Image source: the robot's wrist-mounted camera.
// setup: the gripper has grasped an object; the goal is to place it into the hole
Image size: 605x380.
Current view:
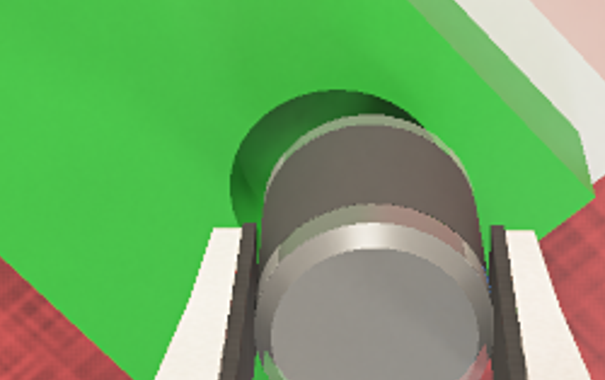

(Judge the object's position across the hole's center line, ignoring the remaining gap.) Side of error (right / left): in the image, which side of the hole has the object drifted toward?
Right

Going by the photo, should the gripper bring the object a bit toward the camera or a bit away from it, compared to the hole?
A bit away from the camera, 1 mm.

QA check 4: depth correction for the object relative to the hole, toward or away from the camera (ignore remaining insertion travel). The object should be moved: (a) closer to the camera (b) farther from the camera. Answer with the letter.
b

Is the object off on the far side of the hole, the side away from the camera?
No
